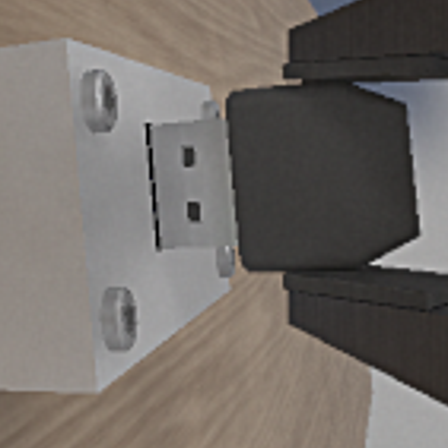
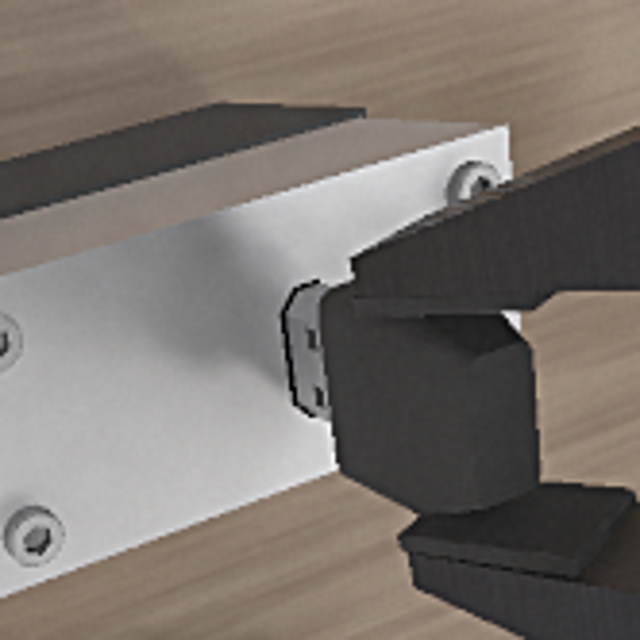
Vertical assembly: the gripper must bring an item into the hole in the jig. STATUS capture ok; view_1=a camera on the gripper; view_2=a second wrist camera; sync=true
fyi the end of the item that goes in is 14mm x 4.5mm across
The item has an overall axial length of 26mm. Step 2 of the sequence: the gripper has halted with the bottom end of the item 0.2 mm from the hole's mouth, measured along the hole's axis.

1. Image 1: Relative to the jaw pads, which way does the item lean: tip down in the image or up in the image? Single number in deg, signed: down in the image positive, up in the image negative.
5
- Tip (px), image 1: (157, 186)
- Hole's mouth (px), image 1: (156, 186)
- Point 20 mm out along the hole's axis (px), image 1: (345, 172)
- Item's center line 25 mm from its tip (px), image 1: (401, 169)
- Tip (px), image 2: (309, 352)
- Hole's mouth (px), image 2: (307, 352)
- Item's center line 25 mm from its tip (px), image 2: (494, 421)
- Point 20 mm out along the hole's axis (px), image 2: (447, 406)
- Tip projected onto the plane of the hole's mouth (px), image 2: (308, 352)
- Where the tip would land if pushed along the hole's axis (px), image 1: (156, 186)
